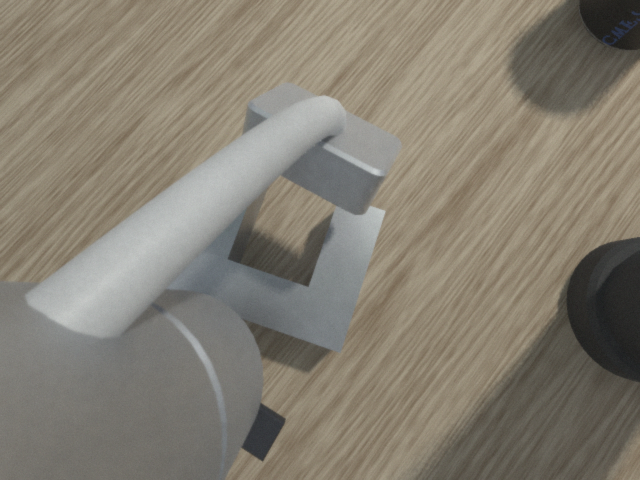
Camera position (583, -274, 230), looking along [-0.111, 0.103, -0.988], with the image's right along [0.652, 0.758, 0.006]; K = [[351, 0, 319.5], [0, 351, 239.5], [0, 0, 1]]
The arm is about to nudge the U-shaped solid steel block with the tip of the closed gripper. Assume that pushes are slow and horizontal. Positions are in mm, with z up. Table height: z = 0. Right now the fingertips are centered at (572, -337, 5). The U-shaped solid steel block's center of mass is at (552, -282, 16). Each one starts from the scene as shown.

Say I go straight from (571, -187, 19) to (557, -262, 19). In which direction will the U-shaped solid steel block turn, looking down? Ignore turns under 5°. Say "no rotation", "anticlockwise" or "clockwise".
clockwise

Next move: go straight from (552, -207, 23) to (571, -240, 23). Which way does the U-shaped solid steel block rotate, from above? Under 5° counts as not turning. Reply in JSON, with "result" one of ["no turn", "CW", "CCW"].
{"result": "CW"}
